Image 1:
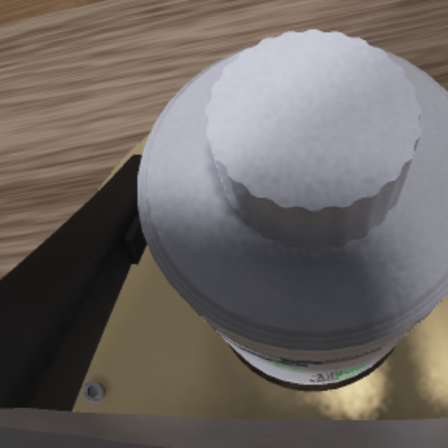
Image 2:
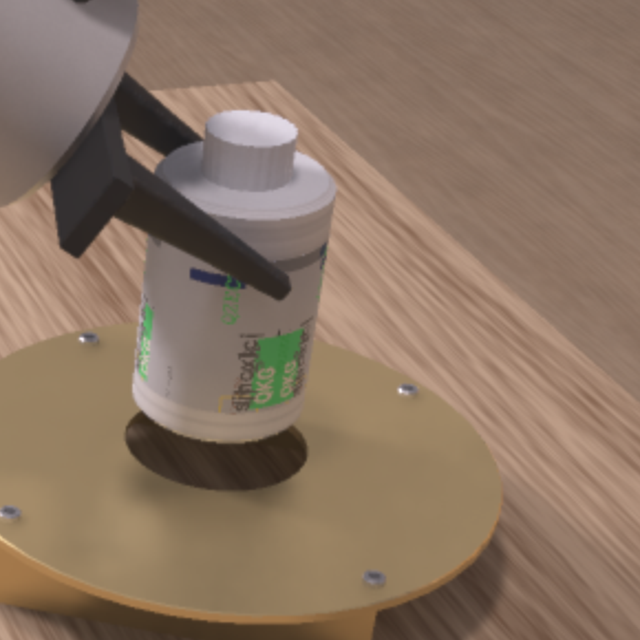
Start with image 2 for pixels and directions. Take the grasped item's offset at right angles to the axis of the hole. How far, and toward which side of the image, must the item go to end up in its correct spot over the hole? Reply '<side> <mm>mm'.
right 1.2mm
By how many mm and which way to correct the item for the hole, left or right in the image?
1.2 mm right
